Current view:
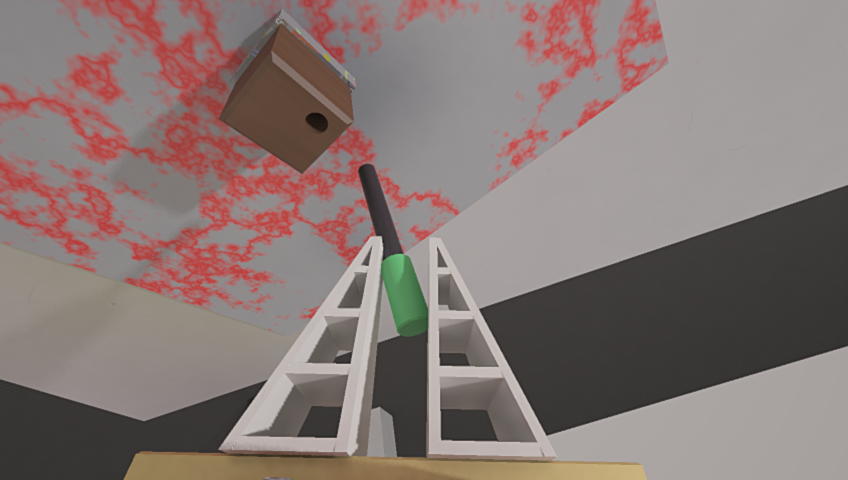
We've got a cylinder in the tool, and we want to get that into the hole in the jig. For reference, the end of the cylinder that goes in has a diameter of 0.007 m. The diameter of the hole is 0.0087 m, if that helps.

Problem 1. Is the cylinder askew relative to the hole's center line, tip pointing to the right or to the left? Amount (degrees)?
left, 6 degrees
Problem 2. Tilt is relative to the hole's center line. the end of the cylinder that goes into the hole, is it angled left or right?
left
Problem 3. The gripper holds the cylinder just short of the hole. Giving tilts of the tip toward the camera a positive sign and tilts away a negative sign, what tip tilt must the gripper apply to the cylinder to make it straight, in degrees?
-3°
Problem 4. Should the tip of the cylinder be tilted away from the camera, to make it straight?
Yes
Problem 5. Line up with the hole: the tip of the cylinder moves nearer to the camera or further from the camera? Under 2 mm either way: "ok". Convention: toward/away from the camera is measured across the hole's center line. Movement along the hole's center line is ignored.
nearer
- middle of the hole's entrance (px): [316, 123]
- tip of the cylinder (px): [366, 170]
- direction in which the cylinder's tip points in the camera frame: [-0.29, -0.73, 0.62]
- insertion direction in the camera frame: [-0.19, -0.70, 0.69]
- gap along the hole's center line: 11.9 mm
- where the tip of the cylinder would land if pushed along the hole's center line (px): [364, 155]
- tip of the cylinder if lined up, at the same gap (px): [315, 138]
